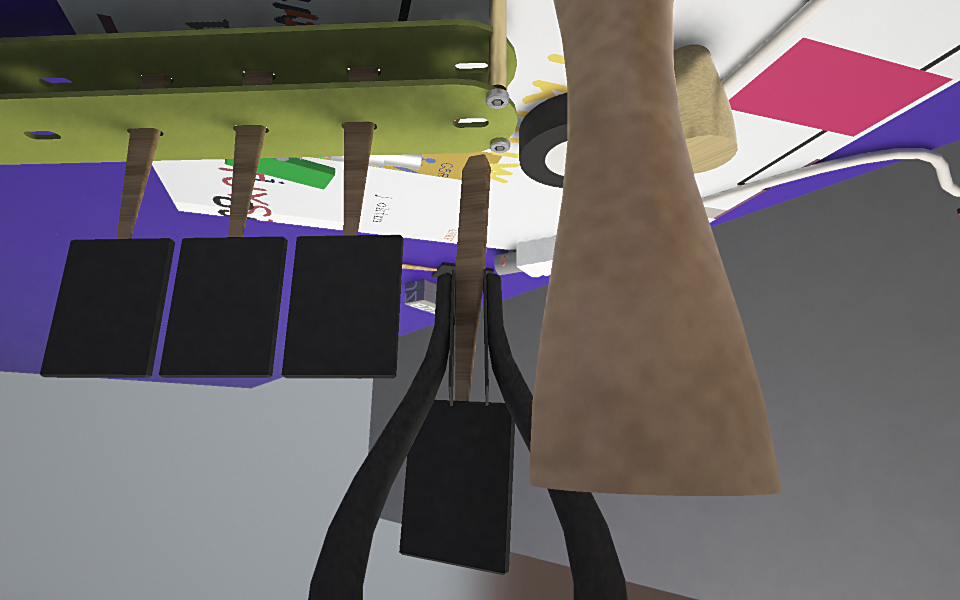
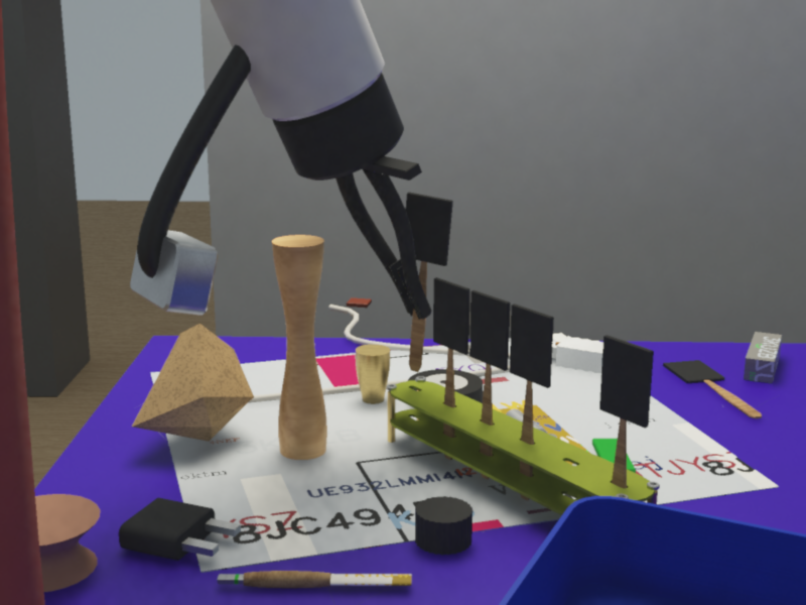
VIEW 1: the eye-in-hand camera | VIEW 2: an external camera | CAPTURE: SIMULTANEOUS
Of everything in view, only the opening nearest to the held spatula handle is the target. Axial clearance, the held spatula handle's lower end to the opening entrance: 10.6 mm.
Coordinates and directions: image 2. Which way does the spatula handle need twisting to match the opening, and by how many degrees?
Clockwise, 23°
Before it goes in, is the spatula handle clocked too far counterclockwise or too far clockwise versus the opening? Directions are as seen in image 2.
counterclockwise
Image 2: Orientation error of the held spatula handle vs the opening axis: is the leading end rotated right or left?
left
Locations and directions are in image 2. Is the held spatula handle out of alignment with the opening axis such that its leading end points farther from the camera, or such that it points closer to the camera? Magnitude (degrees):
0°
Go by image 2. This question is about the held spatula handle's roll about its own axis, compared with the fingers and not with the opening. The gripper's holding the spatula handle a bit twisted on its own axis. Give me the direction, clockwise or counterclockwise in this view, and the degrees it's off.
Counterclockwise, 27°
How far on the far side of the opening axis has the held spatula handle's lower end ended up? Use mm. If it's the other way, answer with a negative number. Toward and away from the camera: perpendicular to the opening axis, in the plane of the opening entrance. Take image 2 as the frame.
+2.2
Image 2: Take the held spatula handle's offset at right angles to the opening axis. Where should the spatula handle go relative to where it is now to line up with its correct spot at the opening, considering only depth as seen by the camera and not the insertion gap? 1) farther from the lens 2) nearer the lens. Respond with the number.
2
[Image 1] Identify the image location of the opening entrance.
(470, 123)
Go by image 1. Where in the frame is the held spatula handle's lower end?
(477, 156)
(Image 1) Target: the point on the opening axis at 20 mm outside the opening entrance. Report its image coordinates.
(469, 184)
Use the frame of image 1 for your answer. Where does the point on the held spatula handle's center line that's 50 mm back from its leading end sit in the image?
(466, 324)
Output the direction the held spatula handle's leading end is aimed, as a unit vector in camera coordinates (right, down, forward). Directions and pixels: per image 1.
[0.06, -0.98, 0.21]
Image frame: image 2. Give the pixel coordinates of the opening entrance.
(415, 388)
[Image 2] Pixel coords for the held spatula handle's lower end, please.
(414, 371)
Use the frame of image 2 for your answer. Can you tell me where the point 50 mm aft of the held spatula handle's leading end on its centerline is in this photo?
(421, 294)
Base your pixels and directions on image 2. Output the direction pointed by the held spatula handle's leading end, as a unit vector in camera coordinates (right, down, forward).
[-0.08, 0.95, 0.29]
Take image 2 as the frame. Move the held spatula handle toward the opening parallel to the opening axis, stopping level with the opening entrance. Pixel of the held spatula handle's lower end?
(414, 387)
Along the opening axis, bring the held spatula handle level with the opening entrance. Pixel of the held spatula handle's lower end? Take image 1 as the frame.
(477, 124)
